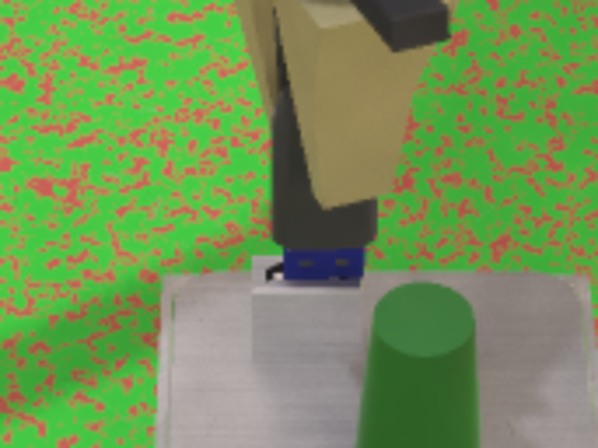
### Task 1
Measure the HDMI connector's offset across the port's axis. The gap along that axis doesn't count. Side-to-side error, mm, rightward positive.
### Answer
2.8 mm
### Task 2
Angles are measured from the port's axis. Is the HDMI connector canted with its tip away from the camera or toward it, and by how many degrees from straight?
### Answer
Tip away from the camera, 6°
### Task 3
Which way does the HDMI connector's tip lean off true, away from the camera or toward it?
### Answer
Away
